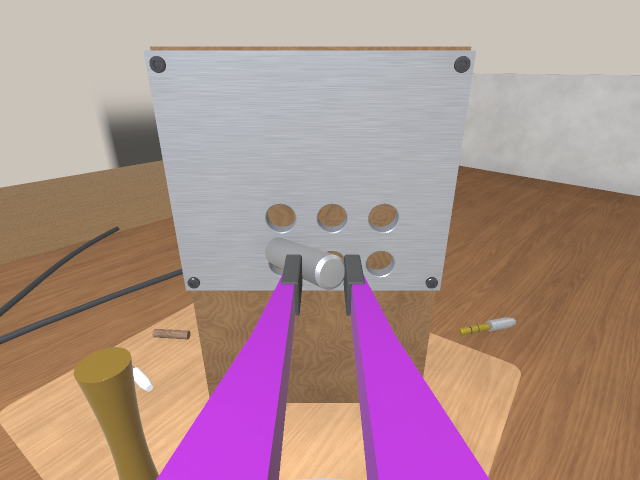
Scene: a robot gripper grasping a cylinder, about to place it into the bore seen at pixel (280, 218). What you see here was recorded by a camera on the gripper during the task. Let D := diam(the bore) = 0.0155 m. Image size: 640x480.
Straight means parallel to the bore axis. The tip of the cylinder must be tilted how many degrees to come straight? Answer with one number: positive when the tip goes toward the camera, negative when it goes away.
+23°

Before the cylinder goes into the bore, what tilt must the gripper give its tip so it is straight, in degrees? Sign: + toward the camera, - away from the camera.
+23°

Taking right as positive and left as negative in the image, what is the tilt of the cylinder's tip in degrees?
-24°

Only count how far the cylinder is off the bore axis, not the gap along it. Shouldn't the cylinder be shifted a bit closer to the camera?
Yes

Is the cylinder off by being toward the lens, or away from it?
Away from the lens, 13.7 mm.
